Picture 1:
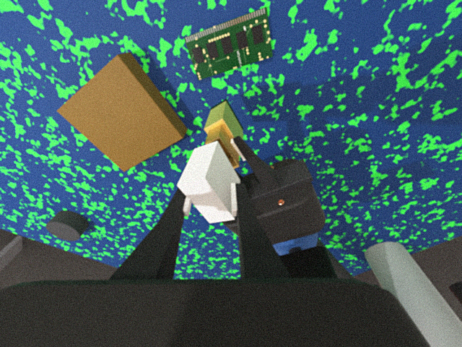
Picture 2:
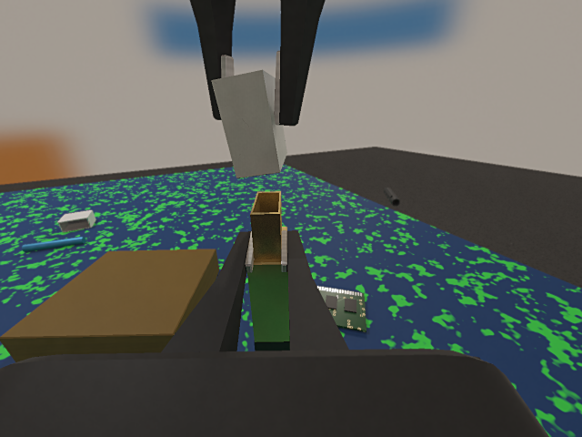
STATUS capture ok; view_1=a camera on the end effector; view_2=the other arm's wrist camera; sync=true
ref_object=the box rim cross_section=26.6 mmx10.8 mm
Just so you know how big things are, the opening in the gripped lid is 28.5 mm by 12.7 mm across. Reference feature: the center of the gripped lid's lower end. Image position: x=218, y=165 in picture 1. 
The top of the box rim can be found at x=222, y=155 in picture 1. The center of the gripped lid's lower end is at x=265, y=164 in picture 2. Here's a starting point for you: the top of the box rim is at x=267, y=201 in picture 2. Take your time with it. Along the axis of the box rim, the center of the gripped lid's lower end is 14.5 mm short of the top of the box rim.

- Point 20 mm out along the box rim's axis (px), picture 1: x=220, y=173
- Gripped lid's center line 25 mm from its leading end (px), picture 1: x=209, y=196
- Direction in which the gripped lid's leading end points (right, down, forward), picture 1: [0.16, -0.67, 0.72]
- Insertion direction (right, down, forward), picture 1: [0.06, -0.60, 0.80]
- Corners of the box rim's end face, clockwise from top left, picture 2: x=257, y=191, x=280, y=191, x=280, y=213, x=250, y=214
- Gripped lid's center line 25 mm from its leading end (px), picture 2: x=251, y=93
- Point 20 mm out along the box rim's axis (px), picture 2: x=264, y=151
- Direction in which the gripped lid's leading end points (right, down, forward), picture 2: [0.16, 0.89, 0.43]
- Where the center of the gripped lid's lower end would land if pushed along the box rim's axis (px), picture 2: x=267, y=199
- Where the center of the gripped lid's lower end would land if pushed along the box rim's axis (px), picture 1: x=220, y=152
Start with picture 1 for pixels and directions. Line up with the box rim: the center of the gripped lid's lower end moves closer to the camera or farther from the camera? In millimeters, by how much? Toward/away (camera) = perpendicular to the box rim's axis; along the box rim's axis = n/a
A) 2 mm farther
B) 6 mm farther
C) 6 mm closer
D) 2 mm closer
A
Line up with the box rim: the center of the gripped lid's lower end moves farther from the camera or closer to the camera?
Farther
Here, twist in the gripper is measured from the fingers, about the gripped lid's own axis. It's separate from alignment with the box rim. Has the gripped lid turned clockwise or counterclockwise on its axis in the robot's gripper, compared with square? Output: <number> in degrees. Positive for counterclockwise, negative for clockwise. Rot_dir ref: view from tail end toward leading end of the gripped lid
+26
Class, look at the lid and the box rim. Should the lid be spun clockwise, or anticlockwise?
anticlockwise
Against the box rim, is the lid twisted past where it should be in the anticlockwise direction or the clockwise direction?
clockwise
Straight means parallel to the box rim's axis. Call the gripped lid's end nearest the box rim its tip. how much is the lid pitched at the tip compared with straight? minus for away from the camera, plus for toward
+7°
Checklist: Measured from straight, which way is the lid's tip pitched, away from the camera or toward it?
The tip is pitched 7° toward the camera.
